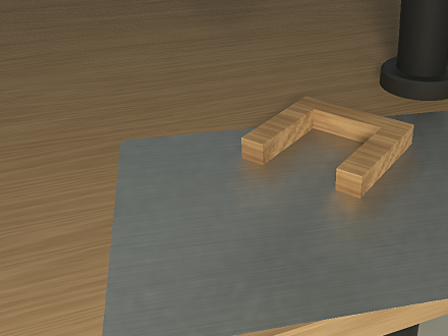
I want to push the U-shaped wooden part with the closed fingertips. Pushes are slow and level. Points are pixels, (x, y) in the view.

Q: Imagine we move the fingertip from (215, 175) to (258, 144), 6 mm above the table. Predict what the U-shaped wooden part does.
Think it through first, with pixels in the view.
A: In the view, it goes mostly right.
The center of mass is at (335, 136).
The push's line passes above the center of mass.
Pushing right, above the center of mass, turns it clockwise.
Answer: It slides, and turns clockwise by about 10° (seen from above).
